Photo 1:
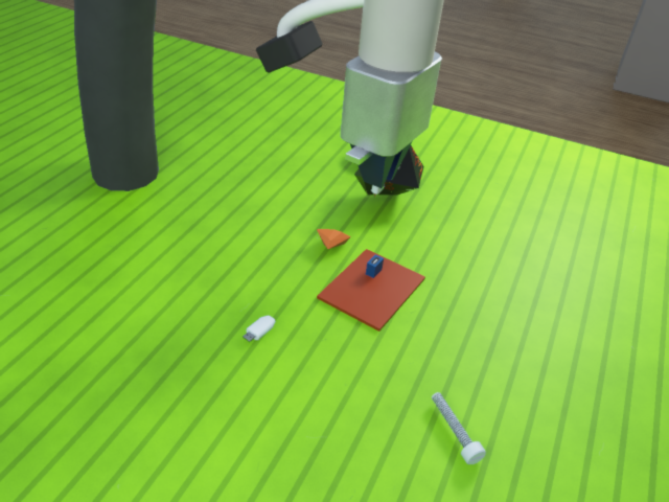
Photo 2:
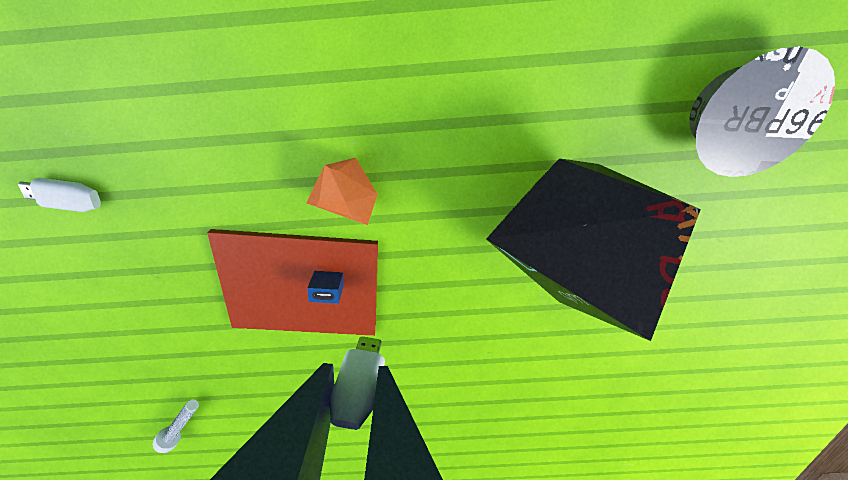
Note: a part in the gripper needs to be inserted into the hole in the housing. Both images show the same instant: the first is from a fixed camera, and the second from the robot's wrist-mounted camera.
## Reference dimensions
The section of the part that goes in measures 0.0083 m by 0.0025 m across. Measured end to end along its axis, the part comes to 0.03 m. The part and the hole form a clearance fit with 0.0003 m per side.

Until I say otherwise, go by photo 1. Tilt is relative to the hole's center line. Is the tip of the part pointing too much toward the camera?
No

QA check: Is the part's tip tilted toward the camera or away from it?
The tip is tilted 10° away from the camera.

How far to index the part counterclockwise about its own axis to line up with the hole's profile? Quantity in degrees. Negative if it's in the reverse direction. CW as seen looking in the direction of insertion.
0

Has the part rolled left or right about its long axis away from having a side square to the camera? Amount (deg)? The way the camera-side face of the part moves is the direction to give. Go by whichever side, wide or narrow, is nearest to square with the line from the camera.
Hard to tell from this view: probably between 46° left and 5° left. I'd look again from closer, or from another side.

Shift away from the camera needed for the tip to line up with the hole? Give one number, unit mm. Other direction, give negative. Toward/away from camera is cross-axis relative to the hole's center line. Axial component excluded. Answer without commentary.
-35.2

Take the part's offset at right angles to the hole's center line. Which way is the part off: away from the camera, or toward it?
away
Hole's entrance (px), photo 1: (375, 260)
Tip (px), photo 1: (376, 194)
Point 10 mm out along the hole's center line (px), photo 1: (376, 252)
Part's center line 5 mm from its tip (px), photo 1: (377, 190)
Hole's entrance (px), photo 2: (323, 295)
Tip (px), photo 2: (370, 339)
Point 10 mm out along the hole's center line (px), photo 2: (318, 309)
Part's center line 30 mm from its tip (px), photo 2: (345, 424)
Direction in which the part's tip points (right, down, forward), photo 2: [0.14, -0.62, 0.77]
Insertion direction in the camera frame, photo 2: [-0.01, -0.53, 0.85]
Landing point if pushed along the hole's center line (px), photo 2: (382, 263)
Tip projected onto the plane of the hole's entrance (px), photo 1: (370, 235)
